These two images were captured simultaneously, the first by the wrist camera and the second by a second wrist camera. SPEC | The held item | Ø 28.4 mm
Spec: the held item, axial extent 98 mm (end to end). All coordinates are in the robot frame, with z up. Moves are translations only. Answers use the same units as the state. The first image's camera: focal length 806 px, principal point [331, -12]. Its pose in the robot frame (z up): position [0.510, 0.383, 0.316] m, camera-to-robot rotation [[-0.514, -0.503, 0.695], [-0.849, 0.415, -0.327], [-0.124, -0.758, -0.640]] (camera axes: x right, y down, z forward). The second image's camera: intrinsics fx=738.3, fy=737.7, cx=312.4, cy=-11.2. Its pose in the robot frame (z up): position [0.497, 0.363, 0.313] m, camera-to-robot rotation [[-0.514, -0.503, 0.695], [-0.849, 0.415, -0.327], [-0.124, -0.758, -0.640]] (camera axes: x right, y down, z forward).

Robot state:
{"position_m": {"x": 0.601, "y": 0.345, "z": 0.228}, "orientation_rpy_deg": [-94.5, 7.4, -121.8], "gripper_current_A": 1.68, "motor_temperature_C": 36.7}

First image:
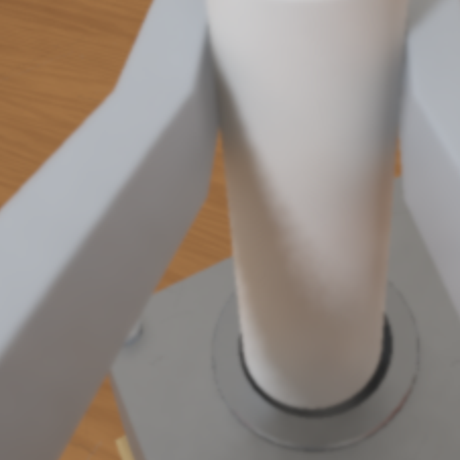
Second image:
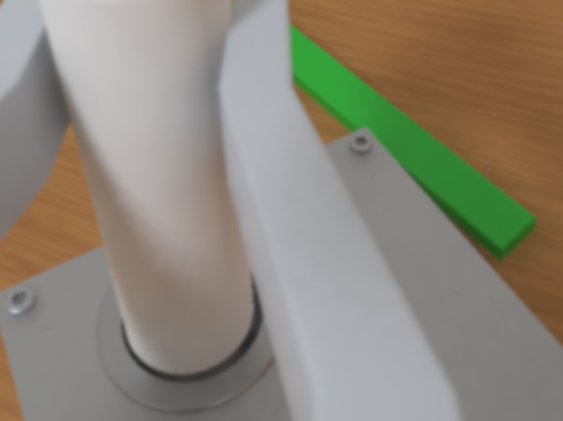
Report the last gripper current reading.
1.68 A
